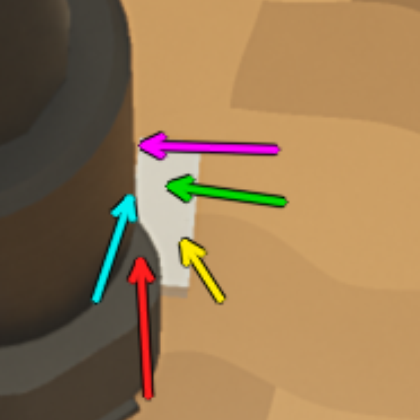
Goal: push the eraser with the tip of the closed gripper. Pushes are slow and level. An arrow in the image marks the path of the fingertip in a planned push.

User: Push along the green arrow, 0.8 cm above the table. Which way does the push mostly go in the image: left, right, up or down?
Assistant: left

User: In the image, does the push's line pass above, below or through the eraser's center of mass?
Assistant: Above it

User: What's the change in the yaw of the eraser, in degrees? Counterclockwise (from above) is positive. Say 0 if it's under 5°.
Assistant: 23
